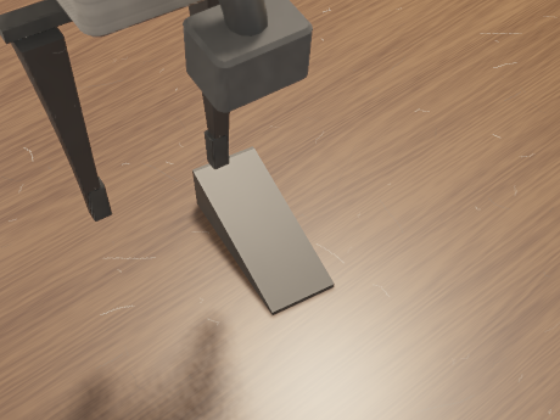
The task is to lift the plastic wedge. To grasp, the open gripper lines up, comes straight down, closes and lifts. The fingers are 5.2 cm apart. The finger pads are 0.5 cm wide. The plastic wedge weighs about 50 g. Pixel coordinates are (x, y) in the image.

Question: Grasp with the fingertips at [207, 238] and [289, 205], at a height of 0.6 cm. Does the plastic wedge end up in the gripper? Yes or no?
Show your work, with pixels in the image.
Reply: Way in: clear.
The fingers overlap it by 1.4 cm from their tips.
Width at the pads: 3.8 cm
Once gripped, the pads press on it head-on.
Weight: about 50 g
Center of mass: [252, 218], 0.1 cm horizontally from the middle of where it's gripped
The pads can hold that.
Answer: Yes
